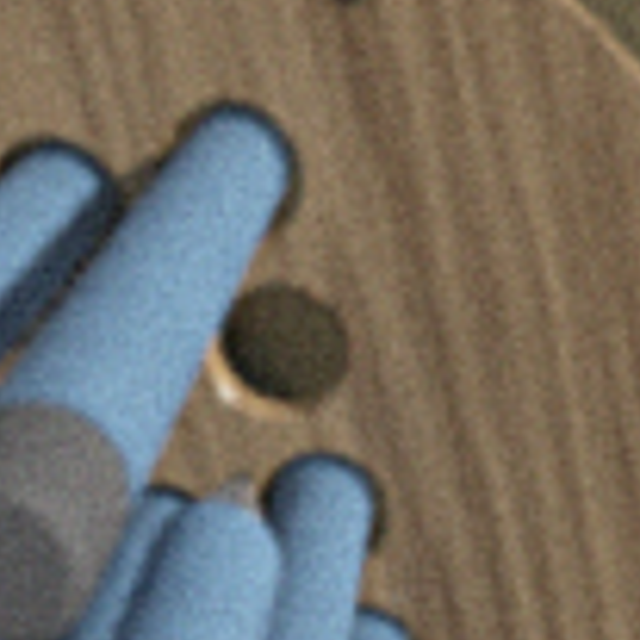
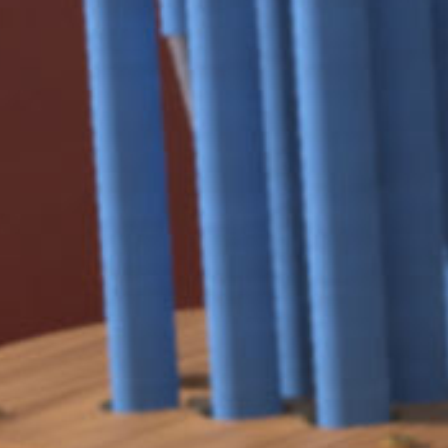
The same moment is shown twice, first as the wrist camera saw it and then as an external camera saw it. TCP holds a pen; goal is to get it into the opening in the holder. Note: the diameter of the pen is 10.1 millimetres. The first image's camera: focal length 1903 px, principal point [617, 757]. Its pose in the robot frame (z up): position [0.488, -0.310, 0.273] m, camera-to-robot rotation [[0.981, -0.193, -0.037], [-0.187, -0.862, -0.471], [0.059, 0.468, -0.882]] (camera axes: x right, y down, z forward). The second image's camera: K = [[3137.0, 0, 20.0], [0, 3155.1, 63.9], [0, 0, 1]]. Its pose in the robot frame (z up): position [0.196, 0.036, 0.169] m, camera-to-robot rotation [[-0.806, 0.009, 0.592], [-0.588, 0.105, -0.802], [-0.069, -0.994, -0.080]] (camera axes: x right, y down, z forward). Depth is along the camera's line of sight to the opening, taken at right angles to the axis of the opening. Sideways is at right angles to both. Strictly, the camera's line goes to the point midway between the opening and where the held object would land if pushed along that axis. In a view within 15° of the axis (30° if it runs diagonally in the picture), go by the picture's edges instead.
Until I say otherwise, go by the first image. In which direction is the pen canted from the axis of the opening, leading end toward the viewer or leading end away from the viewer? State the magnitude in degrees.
0°
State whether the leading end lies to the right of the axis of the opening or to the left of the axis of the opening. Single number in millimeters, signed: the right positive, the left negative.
1
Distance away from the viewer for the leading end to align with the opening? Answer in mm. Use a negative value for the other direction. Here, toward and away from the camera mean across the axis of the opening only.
-1
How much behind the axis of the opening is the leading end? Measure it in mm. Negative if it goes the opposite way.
1
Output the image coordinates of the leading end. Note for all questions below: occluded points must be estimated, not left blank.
[243, 476]
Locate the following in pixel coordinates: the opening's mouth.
[277, 352]
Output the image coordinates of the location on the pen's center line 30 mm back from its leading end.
[197, 613]
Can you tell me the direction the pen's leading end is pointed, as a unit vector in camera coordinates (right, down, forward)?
[-0.06, -0.46, 0.88]
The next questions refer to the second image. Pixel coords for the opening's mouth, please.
[213, 380]
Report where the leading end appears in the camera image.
[205, 164]
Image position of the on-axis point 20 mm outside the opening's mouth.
[204, 249]
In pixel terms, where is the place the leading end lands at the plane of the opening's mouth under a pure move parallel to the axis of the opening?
[219, 378]
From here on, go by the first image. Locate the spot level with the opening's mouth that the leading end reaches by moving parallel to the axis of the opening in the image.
[280, 367]
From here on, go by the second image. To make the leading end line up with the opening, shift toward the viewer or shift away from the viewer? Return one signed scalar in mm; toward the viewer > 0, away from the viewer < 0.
1
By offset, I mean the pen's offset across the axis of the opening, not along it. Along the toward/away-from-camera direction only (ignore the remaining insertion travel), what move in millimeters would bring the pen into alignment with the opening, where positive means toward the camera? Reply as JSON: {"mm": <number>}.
{"mm": 1}
